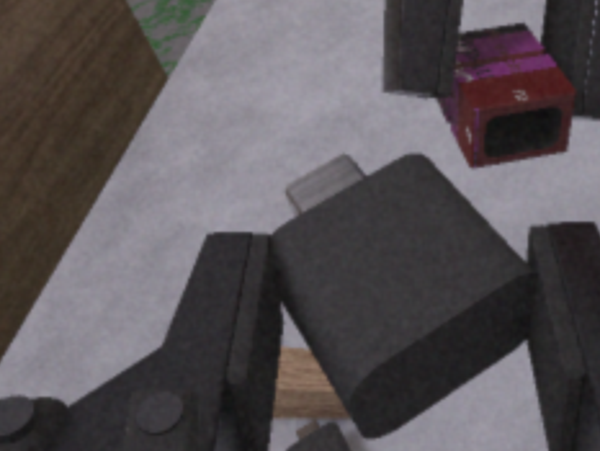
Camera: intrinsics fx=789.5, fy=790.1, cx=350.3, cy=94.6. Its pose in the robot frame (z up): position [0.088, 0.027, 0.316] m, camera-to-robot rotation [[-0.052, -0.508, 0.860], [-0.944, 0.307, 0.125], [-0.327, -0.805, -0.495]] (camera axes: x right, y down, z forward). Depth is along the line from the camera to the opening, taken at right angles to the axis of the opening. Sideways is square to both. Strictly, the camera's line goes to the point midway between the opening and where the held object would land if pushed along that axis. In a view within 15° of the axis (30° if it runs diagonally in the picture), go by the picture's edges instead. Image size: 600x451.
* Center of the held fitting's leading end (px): (319, 182)
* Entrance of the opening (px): (522, 132)
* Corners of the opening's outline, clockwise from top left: (485, 118), (563, 104), (558, 146), (483, 159)
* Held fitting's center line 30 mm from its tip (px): (431, 331)
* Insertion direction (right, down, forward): [-0.20, -0.57, 0.80]
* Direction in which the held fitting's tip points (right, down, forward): [-0.50, -0.55, 0.67]
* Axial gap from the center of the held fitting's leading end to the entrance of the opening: 0.004 m
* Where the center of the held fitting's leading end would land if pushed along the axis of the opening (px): (315, 165)
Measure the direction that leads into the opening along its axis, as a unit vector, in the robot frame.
[0.99, 0.11, 0.13]
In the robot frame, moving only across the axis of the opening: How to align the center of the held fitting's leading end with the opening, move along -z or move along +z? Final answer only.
-z
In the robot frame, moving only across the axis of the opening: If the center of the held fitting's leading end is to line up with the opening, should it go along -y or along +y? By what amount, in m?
-y, 0.032 m
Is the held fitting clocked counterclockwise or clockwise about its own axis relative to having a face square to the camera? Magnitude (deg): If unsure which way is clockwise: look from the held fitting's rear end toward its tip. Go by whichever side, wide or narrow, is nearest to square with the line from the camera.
Clockwise, 13°
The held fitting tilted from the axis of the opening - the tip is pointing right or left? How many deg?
Left, 16°
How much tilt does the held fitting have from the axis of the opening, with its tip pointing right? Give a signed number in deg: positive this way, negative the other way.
-16
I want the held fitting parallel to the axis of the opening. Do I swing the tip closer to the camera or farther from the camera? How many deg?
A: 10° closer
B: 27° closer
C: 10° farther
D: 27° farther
C
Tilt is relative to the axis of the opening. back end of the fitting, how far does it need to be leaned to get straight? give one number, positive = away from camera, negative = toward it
-10°
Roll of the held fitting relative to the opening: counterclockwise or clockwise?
Counterclockwise
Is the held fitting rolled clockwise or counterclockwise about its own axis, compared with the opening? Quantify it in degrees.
Counterclockwise, 9°
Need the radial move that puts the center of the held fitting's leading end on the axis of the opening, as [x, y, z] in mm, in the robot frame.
[4.8, -32.3, -9.2]
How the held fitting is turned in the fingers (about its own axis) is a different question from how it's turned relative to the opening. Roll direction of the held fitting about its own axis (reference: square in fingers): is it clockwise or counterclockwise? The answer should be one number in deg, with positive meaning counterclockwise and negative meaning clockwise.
7
